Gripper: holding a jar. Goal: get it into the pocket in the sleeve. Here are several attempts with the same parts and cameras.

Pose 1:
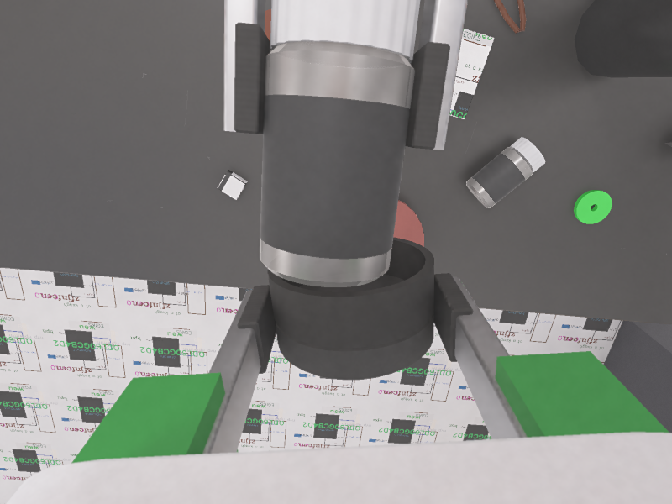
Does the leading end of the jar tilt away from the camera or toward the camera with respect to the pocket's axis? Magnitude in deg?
3° toward

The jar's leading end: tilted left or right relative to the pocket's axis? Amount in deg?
9° left

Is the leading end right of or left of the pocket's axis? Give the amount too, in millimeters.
7.2 mm left
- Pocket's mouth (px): [350, 260]

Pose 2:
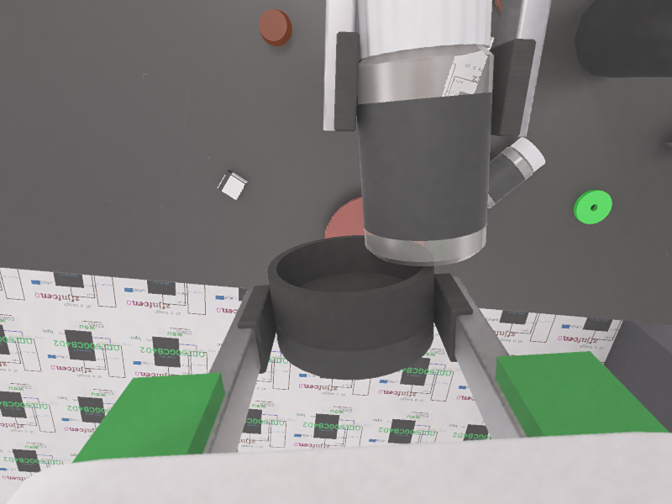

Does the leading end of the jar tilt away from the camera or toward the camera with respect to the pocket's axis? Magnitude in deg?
0°

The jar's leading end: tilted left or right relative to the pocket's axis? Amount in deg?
1° right

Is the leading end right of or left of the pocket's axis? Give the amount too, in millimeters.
21.1 mm right
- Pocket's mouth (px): [350, 260]

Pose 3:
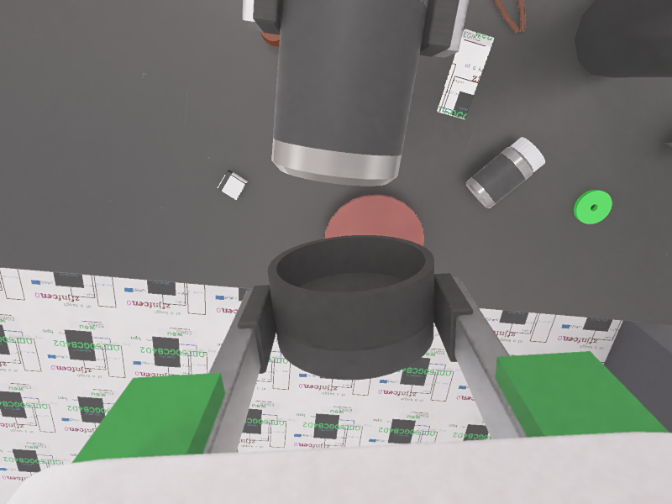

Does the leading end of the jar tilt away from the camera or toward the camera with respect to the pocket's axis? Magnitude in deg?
0°

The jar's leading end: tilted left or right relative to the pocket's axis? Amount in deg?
11° left

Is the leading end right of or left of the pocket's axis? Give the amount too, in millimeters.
2.6 mm left
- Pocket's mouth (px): [350, 260]

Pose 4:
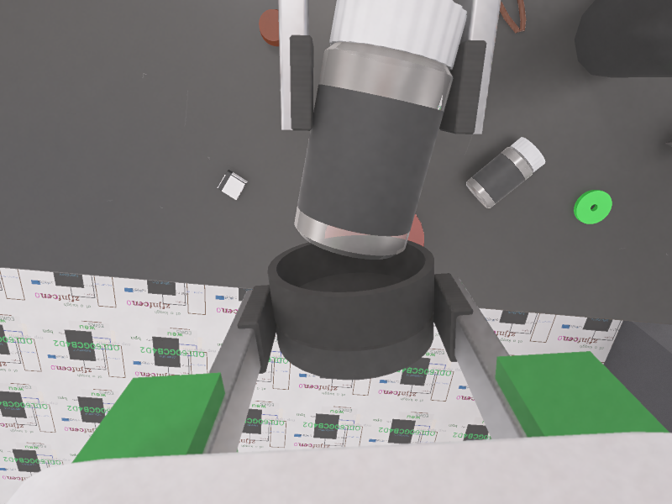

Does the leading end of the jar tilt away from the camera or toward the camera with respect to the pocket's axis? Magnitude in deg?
1° away

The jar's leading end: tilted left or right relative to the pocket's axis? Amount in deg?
16° left
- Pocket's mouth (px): [350, 260]

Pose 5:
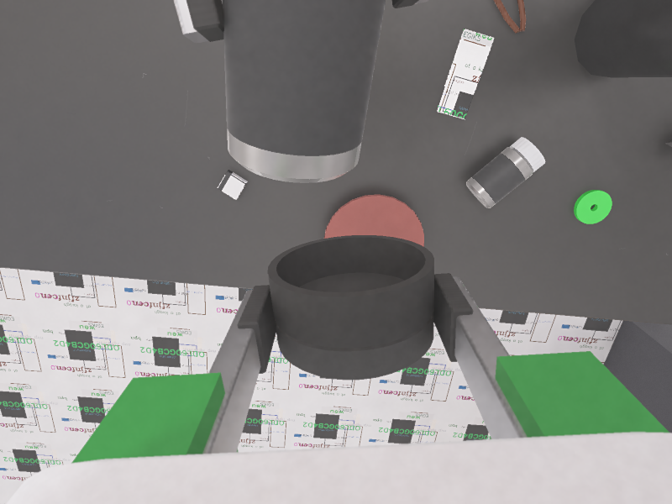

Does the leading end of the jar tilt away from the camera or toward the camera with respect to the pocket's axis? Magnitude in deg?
17° away

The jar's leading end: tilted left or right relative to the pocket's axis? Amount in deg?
11° left

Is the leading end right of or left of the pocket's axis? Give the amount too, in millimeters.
12.7 mm left
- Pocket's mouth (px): [350, 260]

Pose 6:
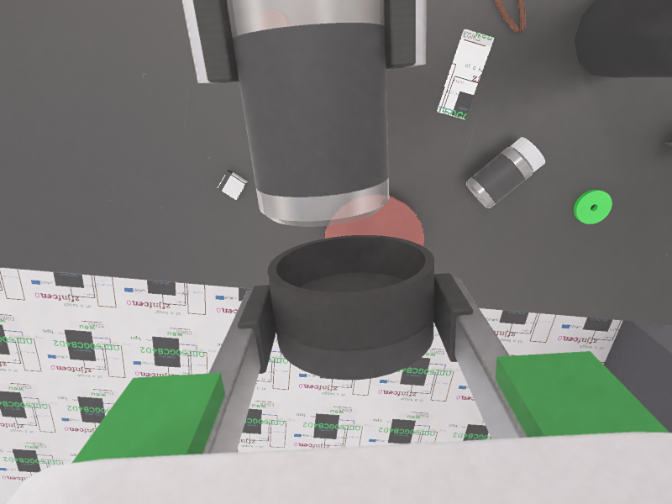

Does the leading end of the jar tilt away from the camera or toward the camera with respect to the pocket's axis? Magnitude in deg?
3° away

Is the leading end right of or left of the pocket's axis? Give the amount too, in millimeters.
5.8 mm left
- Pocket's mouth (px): [350, 260]

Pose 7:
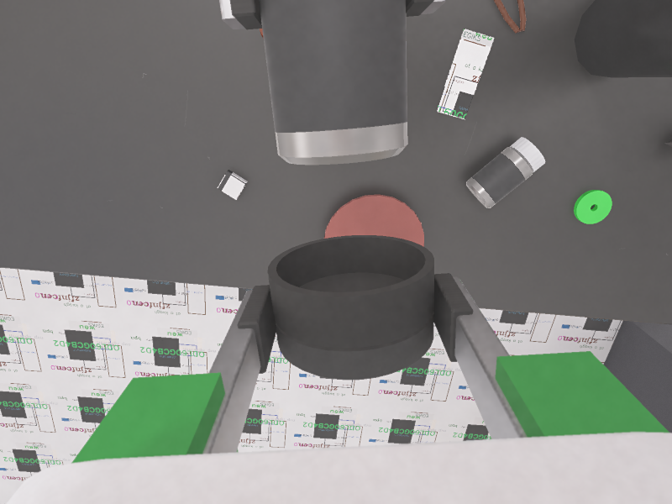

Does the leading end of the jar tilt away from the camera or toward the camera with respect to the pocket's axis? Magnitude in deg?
0°

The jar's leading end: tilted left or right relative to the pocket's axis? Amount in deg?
0°

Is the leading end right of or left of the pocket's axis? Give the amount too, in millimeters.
0.0 mm
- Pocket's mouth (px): [350, 260]

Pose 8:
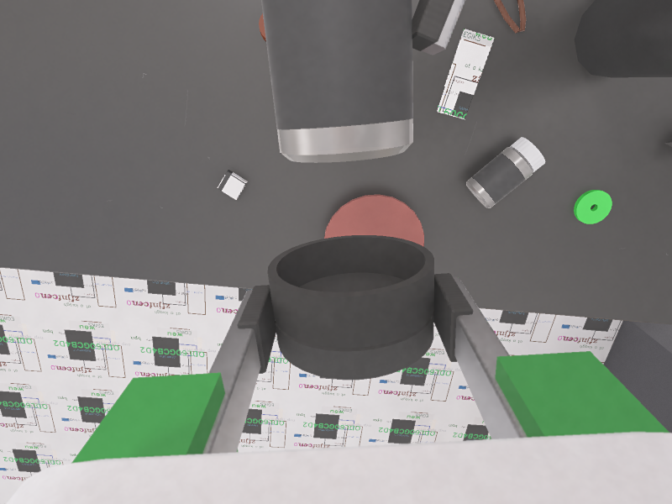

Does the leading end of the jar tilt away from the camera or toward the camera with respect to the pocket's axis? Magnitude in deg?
0°

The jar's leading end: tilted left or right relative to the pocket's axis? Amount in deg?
0°

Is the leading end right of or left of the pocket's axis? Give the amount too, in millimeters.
1.0 mm right
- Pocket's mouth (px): [350, 260]
